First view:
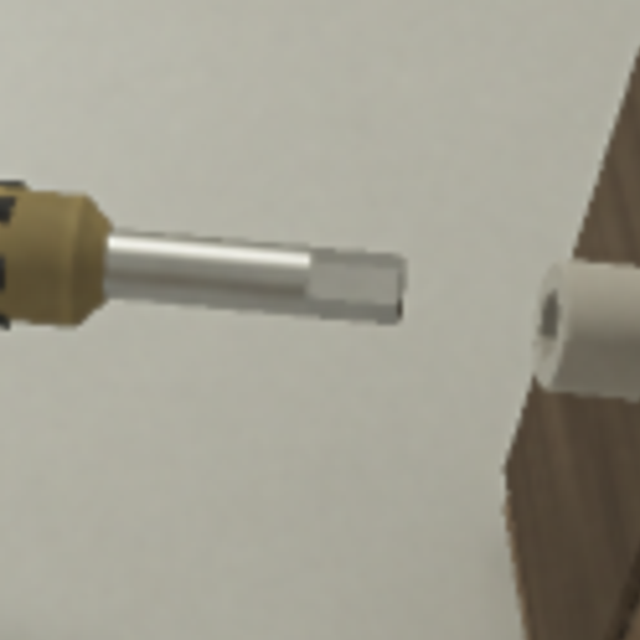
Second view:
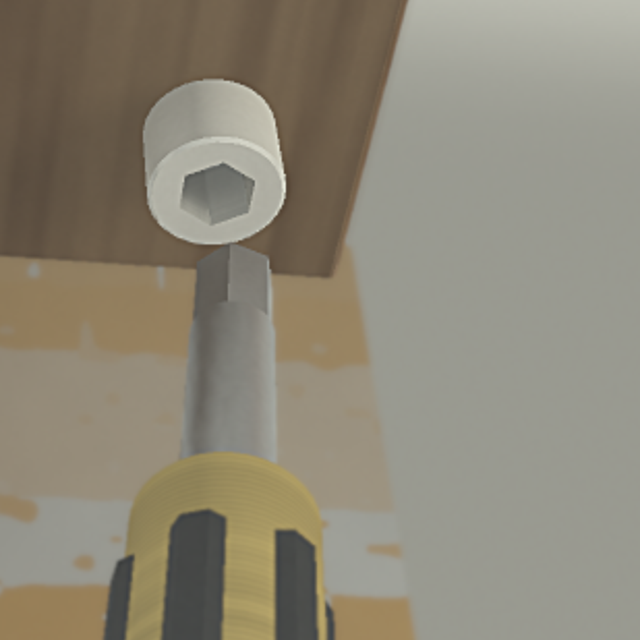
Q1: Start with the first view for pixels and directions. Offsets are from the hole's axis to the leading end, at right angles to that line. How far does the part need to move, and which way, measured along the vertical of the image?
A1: 2 mm toward the bottom
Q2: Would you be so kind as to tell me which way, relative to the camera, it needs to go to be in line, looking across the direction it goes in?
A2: Toward the camera
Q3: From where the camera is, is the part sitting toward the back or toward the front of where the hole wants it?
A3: back
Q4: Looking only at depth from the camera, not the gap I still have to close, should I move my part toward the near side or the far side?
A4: Toward the near side.
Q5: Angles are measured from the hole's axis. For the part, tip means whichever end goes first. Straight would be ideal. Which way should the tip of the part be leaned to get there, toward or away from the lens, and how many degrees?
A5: Away from the lens, 11°
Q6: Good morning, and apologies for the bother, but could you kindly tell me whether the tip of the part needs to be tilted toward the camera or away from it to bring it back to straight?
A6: Away
